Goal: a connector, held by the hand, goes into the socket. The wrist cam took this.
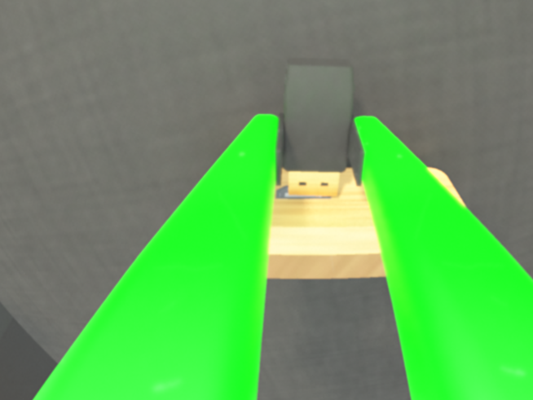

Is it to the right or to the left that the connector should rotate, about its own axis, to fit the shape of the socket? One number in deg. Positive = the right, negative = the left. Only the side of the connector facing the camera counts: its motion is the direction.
1
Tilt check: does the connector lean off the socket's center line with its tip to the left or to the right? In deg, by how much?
Left, 1°
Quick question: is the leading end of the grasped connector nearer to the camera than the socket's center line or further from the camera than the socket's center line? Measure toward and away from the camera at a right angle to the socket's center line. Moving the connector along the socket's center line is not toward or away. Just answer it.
Nearer
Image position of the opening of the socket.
[303, 192]
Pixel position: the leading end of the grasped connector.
[312, 191]
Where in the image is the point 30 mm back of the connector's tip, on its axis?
[318, 95]
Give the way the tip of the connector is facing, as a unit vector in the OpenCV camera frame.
[-0.02, 0.90, 0.43]
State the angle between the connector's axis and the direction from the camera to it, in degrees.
54°
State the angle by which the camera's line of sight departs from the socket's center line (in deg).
55°
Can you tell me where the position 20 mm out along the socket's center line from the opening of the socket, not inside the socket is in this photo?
[305, 133]
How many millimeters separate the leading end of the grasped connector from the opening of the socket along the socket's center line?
3.2 mm
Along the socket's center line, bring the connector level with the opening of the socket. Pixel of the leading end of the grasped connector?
[312, 200]
